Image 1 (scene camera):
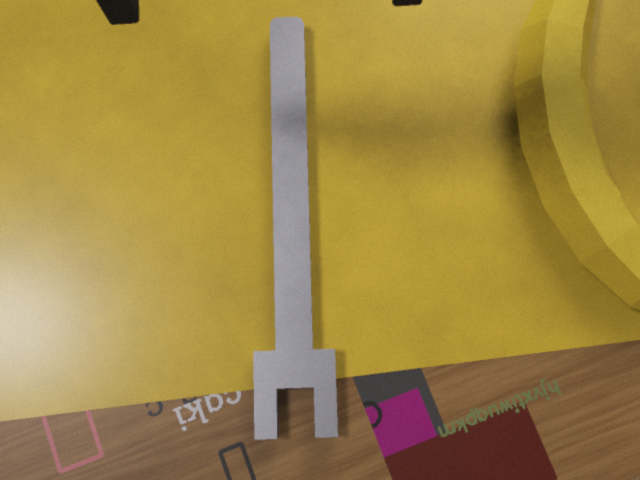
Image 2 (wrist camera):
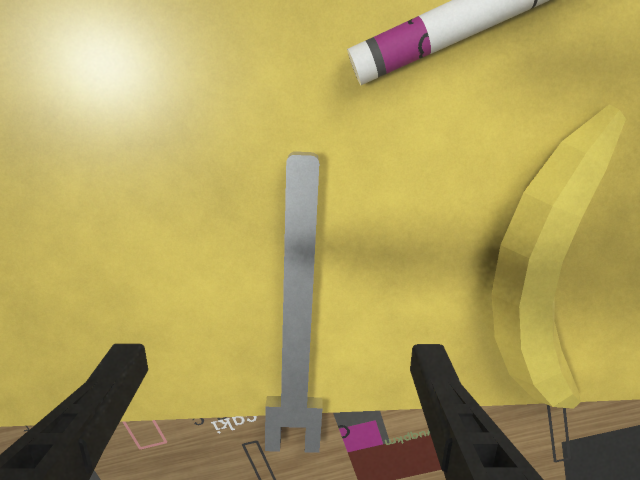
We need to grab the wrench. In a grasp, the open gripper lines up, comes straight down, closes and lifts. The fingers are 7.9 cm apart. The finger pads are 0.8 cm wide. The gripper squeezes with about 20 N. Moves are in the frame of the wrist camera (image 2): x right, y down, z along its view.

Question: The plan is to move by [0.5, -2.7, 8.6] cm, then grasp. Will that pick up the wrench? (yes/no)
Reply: no
